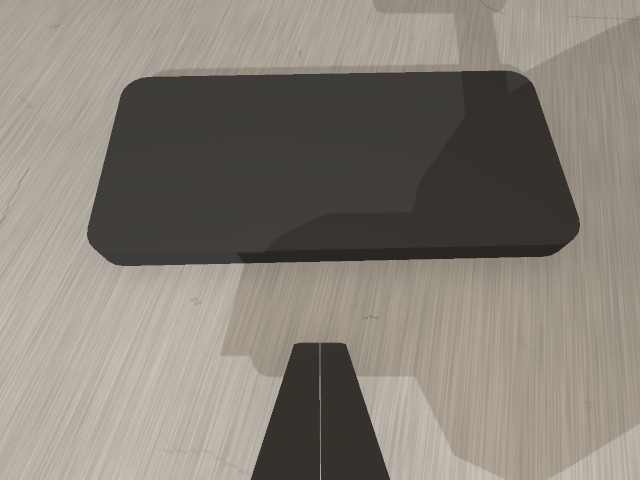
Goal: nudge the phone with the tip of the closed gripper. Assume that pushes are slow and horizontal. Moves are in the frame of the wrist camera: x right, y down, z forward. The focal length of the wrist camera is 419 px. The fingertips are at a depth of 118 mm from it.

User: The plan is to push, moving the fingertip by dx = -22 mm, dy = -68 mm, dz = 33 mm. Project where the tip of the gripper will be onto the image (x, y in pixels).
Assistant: [258, 140]

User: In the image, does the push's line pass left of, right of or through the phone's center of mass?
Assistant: Left of it

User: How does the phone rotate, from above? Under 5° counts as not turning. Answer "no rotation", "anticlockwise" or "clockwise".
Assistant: clockwise

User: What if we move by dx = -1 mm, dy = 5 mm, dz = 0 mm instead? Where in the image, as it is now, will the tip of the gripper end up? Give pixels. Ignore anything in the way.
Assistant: [316, 371]

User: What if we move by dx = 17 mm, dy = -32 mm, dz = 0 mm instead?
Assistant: [381, 238]

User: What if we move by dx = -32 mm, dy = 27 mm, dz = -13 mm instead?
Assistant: [190, 476]
